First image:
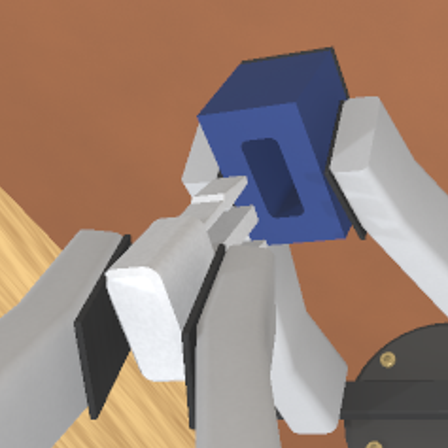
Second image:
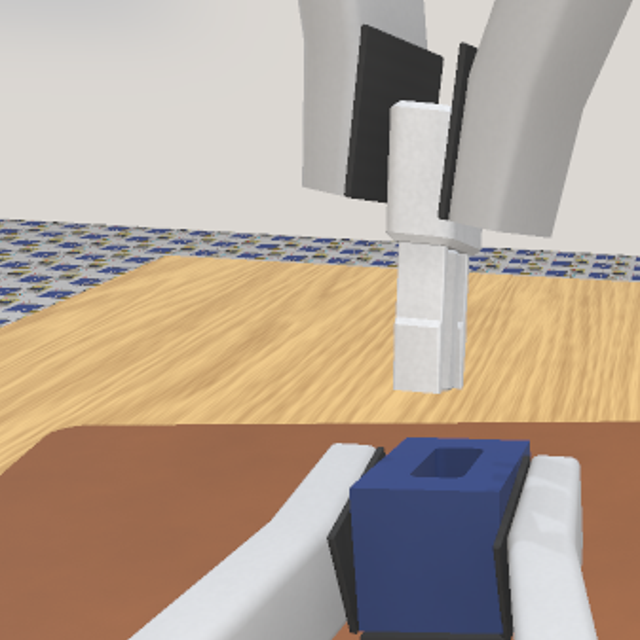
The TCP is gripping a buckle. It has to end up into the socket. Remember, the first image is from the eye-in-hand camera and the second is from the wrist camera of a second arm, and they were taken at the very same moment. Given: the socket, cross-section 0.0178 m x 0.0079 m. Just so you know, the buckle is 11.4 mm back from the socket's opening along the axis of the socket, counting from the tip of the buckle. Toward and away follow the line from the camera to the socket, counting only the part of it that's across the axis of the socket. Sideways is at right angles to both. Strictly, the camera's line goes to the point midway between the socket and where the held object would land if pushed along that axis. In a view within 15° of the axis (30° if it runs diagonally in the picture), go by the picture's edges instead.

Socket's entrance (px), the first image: (273, 179)
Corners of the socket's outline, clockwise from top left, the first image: (238, 141), (275, 136), (306, 215), (270, 218)
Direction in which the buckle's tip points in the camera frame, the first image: [0.19, -0.51, 0.84]
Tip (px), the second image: (429, 389)
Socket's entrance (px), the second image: (448, 461)
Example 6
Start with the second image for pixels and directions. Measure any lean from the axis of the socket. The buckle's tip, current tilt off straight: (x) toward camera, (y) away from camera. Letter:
x
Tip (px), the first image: (240, 213)
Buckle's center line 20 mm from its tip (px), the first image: (198, 266)
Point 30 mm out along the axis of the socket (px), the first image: (213, 273)
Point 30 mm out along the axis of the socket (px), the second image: (441, 264)
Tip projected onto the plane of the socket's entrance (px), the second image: (432, 461)
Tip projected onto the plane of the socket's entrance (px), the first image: (261, 180)
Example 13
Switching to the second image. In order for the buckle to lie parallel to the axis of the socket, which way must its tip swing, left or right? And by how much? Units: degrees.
5° right
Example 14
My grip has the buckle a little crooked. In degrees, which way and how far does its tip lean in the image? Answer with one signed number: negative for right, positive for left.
5°
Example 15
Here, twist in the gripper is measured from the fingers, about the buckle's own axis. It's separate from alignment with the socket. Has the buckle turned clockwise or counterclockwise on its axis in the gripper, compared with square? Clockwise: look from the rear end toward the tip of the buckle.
Counterclockwise
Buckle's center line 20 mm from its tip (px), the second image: (435, 255)
